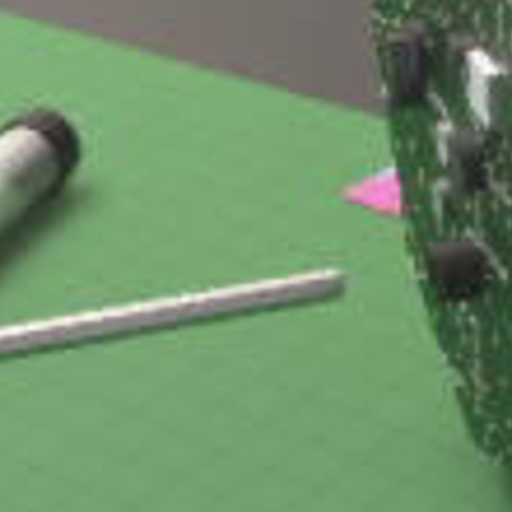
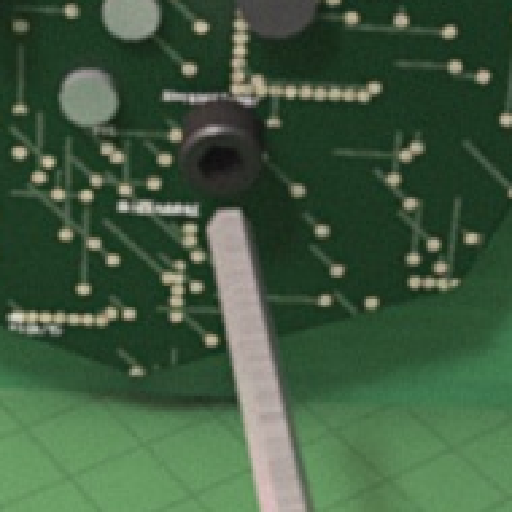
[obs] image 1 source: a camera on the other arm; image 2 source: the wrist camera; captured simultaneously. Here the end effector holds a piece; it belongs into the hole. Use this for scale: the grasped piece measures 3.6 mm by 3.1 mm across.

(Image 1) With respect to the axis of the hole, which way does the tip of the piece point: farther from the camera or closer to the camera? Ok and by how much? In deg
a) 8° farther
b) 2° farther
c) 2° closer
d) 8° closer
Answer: a

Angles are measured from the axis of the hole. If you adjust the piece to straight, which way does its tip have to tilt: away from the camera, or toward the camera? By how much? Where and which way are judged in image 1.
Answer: Toward the camera, 8 degrees

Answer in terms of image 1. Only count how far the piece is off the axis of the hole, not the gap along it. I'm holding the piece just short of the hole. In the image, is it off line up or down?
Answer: up
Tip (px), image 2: (228, 225)
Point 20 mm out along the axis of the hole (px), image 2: (215, 300)
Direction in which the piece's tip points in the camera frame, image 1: [0.89, -0.16, 0.42]
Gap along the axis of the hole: 11.3 mm
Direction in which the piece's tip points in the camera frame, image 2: [-0.16, -0.41, 0.90]
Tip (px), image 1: (340, 284)
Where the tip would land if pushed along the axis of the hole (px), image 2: (231, 152)
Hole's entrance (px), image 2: (221, 164)
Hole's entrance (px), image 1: (433, 275)
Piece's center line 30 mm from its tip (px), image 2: (275, 448)

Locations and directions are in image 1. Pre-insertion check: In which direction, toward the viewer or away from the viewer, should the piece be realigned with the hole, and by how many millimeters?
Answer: Away from the viewer, 1.3 mm

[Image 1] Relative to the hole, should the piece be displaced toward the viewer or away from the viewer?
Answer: Away from the viewer

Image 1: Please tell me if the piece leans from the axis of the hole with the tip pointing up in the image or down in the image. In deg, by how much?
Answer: Up, 1°
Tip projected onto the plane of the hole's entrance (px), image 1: (434, 267)
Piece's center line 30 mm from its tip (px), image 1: (90, 329)
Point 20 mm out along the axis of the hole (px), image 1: (266, 304)
